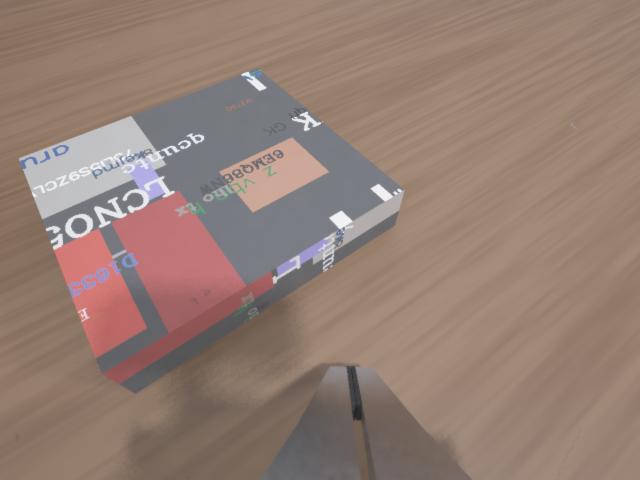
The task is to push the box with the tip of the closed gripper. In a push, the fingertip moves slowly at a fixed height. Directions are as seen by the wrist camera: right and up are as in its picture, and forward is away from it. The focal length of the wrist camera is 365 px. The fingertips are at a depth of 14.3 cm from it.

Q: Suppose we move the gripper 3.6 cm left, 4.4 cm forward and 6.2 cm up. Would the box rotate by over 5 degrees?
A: Yes.

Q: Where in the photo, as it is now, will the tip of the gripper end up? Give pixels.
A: [273, 221]

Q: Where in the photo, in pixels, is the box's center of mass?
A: [211, 192]

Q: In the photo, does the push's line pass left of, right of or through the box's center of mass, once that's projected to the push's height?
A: Right of it

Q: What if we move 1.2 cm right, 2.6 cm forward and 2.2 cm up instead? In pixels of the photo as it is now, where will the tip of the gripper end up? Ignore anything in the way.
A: [371, 305]
